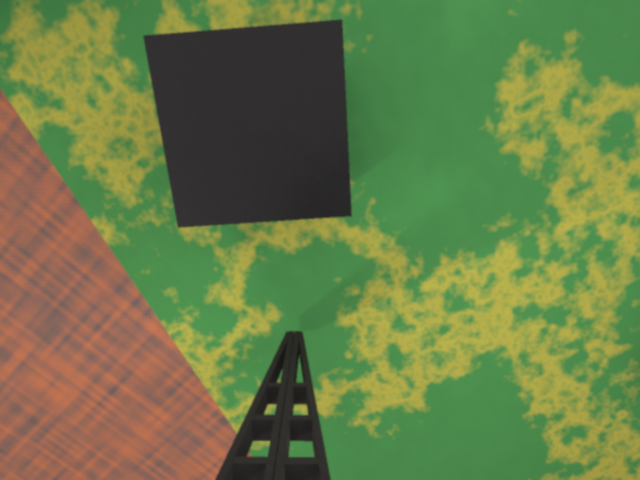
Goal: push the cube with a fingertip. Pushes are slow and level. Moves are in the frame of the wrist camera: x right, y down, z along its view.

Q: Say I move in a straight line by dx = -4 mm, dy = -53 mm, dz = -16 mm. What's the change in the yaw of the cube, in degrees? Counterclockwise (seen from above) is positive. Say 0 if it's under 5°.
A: 0
